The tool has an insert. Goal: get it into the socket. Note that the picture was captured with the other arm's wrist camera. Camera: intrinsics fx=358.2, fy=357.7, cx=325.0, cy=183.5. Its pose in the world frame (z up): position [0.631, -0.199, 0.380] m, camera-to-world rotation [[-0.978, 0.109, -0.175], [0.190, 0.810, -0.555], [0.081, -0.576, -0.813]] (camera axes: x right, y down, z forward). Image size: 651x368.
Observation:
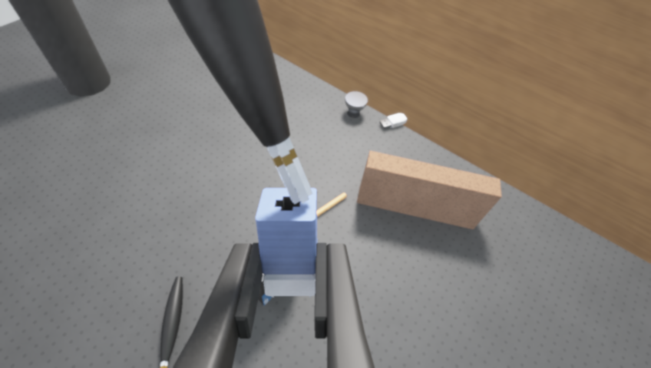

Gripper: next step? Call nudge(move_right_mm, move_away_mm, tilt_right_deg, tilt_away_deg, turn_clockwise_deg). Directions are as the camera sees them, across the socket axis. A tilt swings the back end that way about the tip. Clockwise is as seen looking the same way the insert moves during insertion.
nudge(-3.4, 0.7, 18, -2, 25)
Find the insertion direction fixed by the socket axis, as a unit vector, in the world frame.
[0.00, 0.39, -0.92]
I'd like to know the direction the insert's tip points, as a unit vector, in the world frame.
[-0.31, 0.43, -0.85]
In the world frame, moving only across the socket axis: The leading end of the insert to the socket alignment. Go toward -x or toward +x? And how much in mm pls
+x, 3 mm
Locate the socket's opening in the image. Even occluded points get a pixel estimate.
(287, 203)
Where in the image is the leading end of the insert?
(302, 197)
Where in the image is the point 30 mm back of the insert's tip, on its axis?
(246, 70)
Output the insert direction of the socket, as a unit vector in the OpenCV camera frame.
[0.00, 0.85, 0.53]
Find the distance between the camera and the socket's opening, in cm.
8.3 cm
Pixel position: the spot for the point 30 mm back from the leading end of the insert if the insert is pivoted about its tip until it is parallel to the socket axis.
(296, 62)
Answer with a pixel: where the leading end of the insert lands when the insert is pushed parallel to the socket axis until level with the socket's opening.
(302, 204)
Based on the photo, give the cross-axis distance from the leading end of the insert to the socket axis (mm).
4 mm
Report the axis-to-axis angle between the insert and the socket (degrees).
18°
